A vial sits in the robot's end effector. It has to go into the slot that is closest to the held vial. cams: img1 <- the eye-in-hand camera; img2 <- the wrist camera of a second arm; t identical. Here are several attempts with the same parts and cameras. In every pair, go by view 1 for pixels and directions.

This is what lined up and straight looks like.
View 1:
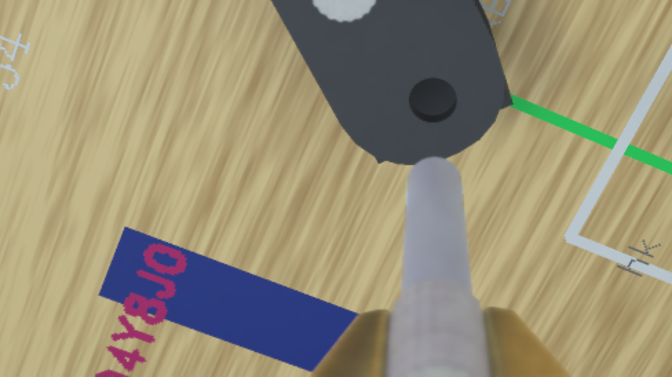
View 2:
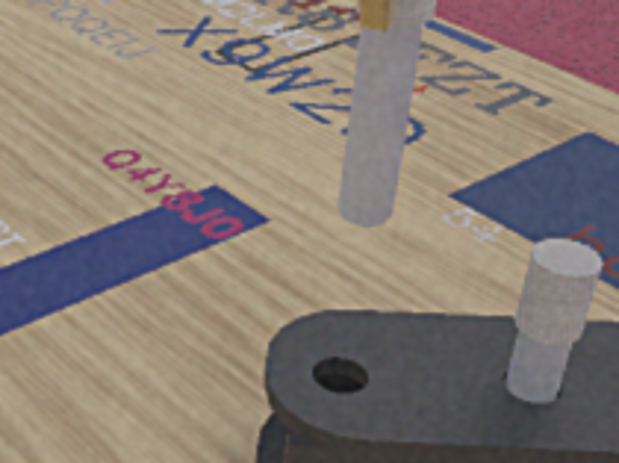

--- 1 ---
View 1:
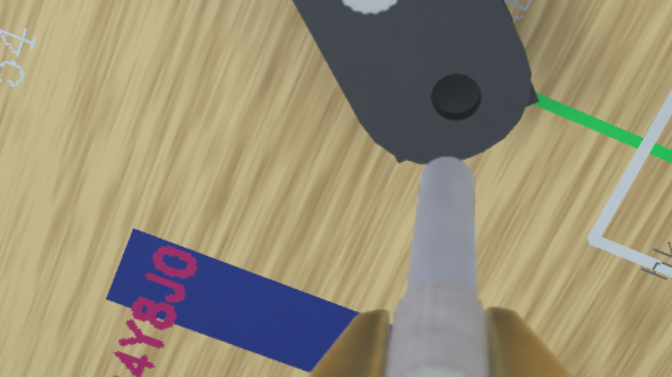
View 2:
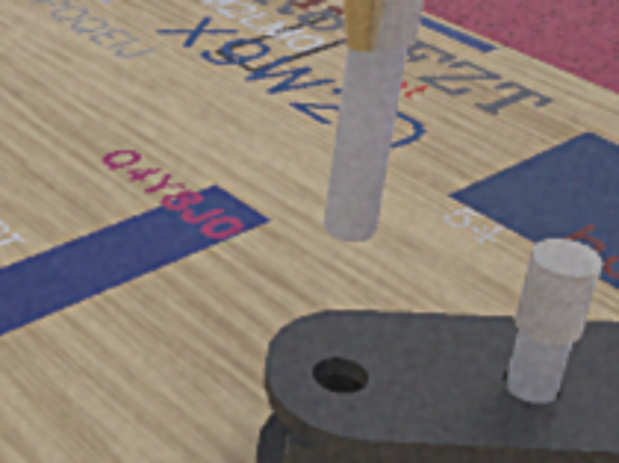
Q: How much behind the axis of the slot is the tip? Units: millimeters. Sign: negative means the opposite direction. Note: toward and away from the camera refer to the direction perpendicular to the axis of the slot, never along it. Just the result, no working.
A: 3
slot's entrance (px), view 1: (456, 97)

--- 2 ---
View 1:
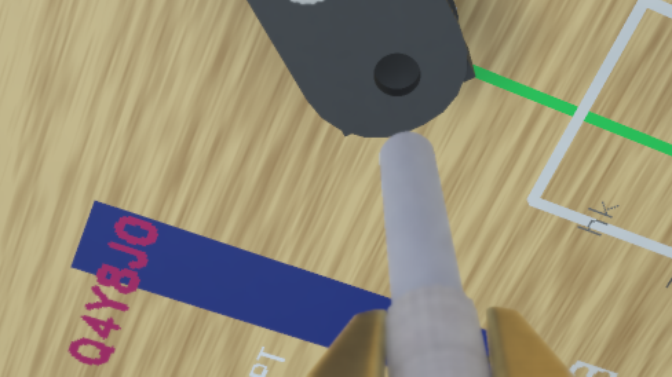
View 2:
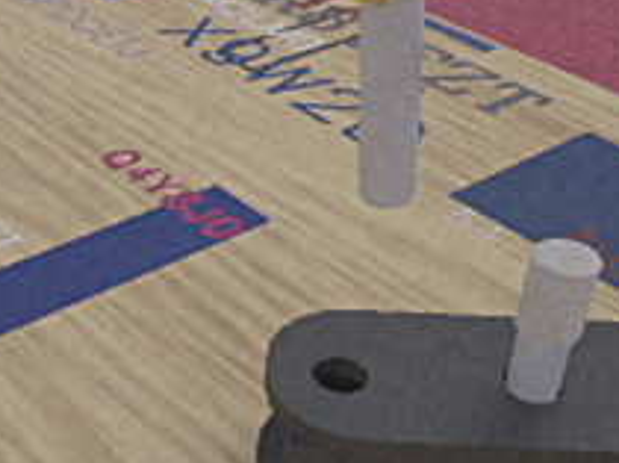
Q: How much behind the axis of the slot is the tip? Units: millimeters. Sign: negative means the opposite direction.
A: -3
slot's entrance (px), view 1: (397, 75)
